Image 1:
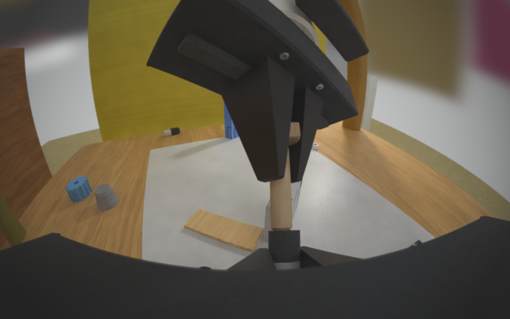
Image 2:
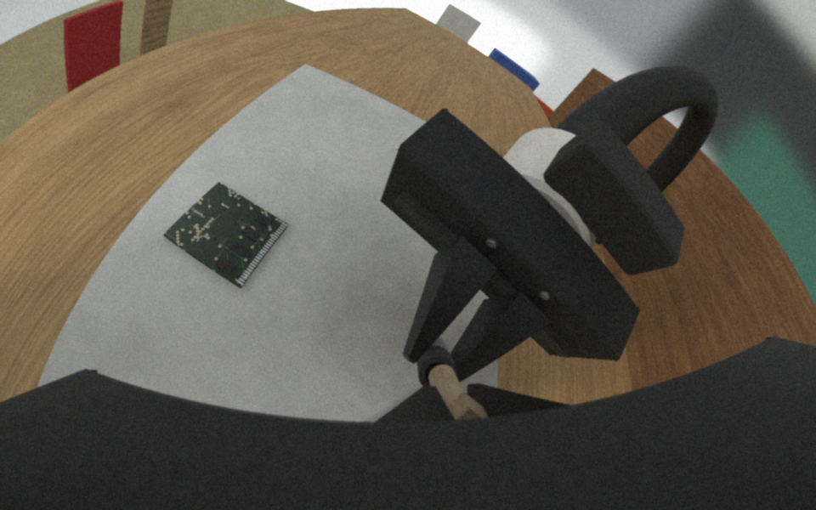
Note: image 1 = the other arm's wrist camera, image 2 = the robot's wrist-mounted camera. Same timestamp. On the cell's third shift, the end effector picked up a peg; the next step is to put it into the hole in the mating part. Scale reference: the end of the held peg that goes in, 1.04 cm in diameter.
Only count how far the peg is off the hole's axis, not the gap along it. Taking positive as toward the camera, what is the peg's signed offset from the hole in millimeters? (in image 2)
-0.8 mm
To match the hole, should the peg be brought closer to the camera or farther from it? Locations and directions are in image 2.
Closer
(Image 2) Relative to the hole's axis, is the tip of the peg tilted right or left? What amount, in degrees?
0.8° left
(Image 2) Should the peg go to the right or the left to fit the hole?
It should go to the left.
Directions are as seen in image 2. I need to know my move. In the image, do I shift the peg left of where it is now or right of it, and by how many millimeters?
Left of it, 1.4 mm
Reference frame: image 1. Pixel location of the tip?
[281, 230]
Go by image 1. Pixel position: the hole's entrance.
[284, 230]
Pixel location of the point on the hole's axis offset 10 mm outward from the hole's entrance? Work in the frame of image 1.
[284, 210]
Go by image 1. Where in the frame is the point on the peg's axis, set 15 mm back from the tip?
[280, 199]
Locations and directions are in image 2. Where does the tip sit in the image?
[441, 375]
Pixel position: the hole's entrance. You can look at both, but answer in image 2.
[437, 374]
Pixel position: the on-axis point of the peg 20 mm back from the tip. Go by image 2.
[449, 397]
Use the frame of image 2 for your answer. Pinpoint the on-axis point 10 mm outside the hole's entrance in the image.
[440, 384]
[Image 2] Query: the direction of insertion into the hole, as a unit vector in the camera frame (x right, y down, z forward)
[0.01, -0.03, 1.00]
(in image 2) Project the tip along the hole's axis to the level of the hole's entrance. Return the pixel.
[441, 375]
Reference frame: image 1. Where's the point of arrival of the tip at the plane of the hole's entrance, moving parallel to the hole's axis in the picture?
[281, 230]
